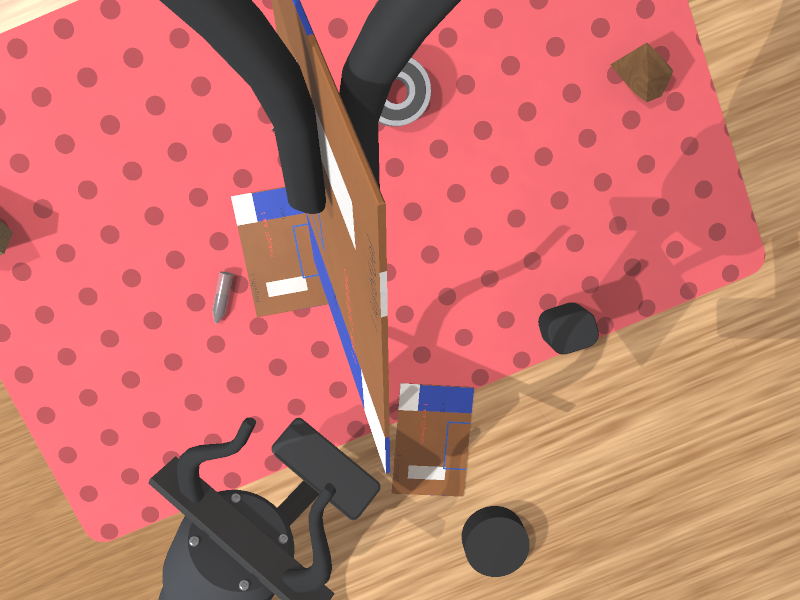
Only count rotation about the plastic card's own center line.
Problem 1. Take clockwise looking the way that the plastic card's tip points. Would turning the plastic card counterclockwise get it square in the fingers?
No
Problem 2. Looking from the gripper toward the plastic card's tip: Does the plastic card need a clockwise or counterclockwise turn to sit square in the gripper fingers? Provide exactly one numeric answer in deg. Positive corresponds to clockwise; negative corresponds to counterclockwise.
19
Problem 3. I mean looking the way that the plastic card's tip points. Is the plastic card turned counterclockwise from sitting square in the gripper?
Yes
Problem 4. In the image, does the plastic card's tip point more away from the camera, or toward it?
Away
